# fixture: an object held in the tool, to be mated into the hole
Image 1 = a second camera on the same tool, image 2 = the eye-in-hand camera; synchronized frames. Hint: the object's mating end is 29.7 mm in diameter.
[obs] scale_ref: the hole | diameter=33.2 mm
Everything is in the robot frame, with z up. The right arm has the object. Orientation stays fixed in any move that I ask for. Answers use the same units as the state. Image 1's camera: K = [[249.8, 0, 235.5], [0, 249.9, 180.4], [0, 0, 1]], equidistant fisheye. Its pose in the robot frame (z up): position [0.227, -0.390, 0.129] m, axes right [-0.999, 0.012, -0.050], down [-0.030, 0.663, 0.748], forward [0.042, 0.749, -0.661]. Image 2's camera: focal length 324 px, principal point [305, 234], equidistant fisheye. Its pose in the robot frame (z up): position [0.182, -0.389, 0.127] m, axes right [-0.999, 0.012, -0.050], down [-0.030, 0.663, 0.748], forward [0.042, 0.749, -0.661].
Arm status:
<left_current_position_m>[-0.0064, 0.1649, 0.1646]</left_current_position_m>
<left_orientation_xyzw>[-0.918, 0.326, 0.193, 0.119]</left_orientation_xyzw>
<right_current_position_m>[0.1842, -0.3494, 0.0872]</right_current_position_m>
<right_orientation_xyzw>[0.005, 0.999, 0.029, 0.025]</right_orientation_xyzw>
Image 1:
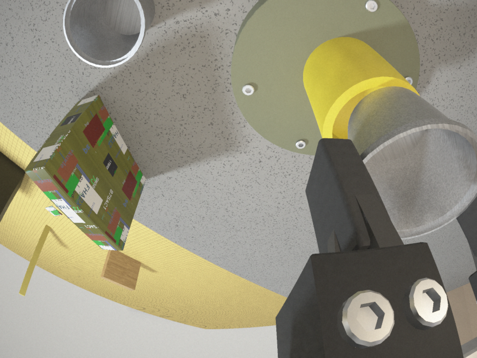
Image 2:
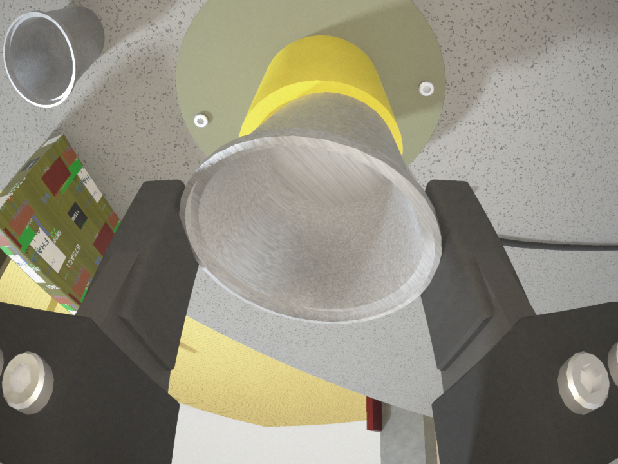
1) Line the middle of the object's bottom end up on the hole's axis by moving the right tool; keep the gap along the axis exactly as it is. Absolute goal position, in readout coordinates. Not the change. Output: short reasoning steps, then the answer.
Now at [0.1842, -0.3494, 0.0872]
Move by [0.0020, 0.0040, 0.0000]
x: 0.1842 + 0.0020 = 0.1862
y: -0.3494 + 0.0040 = -0.3454
z: 0.0872 + 0.0000 = 0.0872
Answer: [0.1862, -0.3454, 0.0872]

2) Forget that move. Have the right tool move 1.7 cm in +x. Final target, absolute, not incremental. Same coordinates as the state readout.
[0.2012, -0.3494, 0.0872]

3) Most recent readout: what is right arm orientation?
[0.005, 0.999, 0.029, 0.025]
